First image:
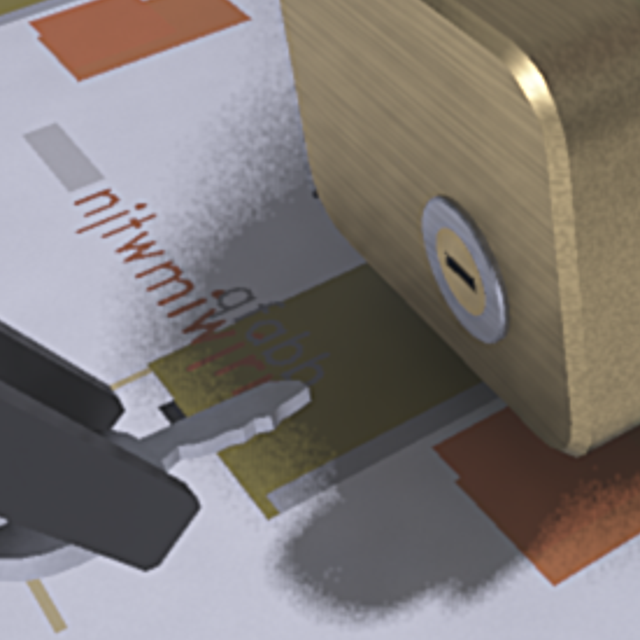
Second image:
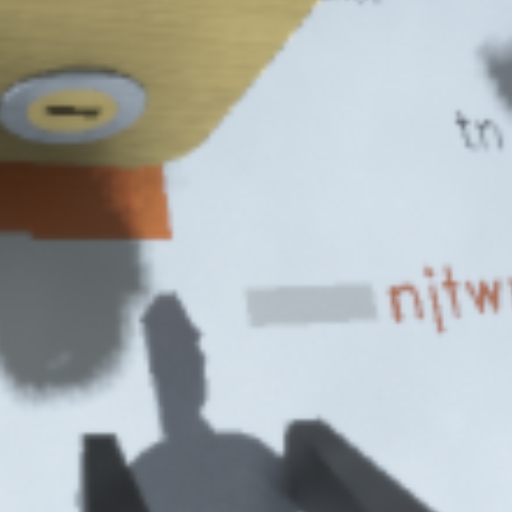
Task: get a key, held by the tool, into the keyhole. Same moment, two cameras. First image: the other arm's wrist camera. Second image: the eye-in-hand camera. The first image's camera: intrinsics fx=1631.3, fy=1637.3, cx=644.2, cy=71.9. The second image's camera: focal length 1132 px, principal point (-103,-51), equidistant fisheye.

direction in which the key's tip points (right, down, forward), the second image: [-0.07, -0.76, 0.65]
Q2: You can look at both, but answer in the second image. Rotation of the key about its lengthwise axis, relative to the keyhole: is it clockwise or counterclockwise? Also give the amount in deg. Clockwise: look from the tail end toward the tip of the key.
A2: counterclockwise, 9°
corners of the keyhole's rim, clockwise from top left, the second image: (46,105), (102,108), (97,117), (42,113)
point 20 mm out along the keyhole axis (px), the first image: (339,326)
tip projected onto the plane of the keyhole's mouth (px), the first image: (499,298)
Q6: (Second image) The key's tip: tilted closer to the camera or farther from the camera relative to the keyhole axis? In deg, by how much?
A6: farther, 3°
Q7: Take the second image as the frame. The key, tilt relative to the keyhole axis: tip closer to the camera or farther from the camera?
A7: farther
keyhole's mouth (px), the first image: (460,271)
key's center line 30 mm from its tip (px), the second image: (203,493)
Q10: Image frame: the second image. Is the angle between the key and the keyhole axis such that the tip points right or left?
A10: left
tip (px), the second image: (165,295)
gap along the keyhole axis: 31 mm
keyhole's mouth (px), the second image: (72,111)
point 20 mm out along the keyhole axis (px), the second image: (81,230)
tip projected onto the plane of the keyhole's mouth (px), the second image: (145,109)
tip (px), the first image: (304,390)
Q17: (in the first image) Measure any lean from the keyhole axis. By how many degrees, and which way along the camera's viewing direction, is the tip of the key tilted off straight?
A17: 6° away from the camera
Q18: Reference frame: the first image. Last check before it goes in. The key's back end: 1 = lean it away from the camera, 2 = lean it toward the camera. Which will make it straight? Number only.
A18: 1
